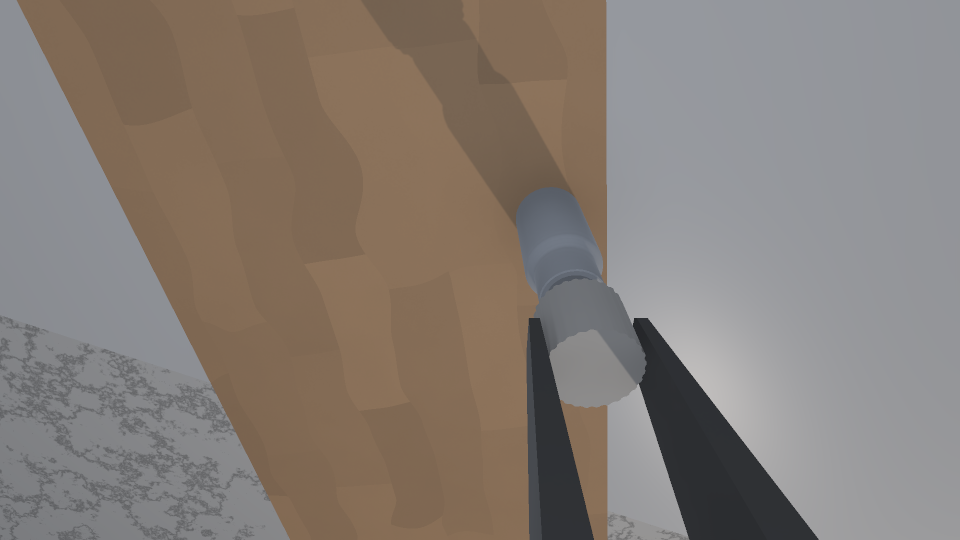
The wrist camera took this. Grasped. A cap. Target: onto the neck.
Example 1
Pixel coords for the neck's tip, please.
(573, 299)
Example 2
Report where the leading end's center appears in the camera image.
(578, 316)
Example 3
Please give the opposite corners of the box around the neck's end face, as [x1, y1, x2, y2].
[540, 271, 605, 325]
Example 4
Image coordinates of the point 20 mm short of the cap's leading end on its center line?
(591, 359)
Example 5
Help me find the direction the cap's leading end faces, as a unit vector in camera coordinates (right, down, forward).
[0.00, -0.51, 0.86]
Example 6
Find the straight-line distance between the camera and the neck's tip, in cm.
17.4 cm
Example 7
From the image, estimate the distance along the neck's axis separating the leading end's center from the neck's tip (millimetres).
9.3 mm
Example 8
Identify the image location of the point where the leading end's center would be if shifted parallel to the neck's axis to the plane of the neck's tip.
(573, 299)
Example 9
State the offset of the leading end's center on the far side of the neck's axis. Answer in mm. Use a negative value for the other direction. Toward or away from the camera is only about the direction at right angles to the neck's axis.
0.2
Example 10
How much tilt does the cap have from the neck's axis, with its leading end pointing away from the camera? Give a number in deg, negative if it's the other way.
0
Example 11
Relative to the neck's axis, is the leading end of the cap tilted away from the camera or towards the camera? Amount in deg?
0°
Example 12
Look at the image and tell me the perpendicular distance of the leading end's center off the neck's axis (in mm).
0.2 mm
